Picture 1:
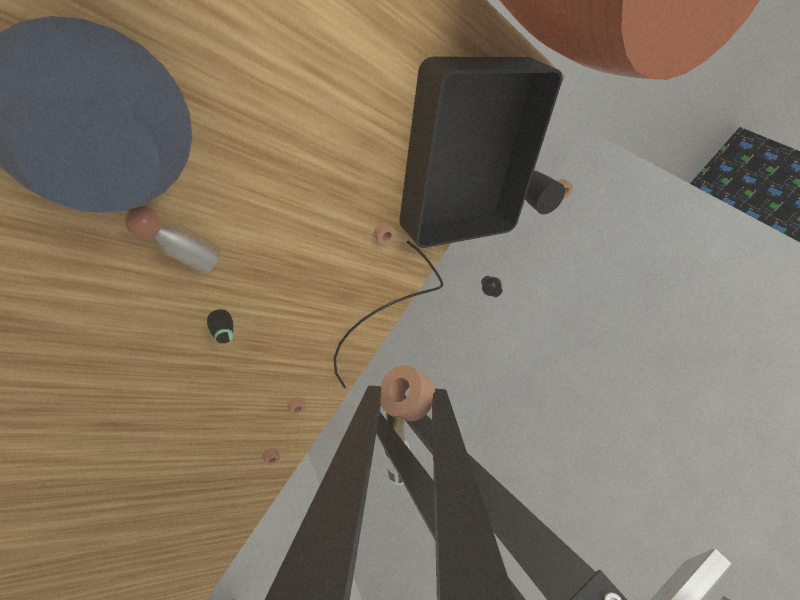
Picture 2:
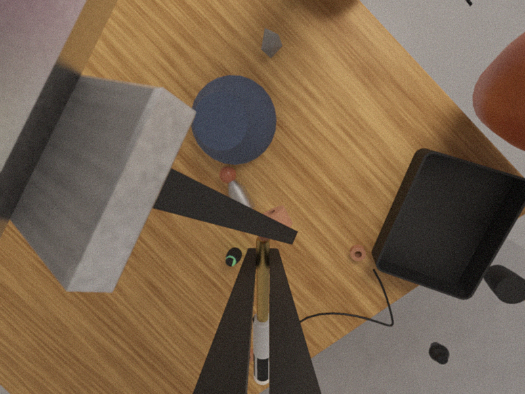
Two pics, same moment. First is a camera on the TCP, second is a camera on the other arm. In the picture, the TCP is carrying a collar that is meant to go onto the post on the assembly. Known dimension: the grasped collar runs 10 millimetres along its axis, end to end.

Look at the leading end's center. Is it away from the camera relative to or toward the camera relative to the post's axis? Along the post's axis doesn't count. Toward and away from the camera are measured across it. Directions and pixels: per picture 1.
Away
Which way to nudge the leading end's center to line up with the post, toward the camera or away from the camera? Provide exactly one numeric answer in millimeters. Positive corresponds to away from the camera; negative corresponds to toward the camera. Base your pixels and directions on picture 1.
-1.6
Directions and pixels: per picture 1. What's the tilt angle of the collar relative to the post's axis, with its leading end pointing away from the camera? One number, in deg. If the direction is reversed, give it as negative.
+4.3
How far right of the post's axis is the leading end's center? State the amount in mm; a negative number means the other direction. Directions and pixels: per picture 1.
+7.5
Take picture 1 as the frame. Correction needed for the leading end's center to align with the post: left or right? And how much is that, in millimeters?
Left, 7.5 mm
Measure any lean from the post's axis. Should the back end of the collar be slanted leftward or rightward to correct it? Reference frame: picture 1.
It should be slanted rightward.
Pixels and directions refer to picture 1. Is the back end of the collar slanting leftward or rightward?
It slants leftward.
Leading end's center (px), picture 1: [414, 396]
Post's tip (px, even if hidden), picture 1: [394, 406]
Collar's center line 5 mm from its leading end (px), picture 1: [406, 393]
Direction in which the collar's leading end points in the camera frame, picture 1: [0.56, 0.39, 0.73]
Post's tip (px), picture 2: [262, 238]
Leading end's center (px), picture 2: [276, 231]
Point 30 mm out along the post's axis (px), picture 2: [262, 187]
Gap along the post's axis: 6.7 mm
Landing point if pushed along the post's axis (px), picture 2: [276, 242]
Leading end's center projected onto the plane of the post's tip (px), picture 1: [413, 402]
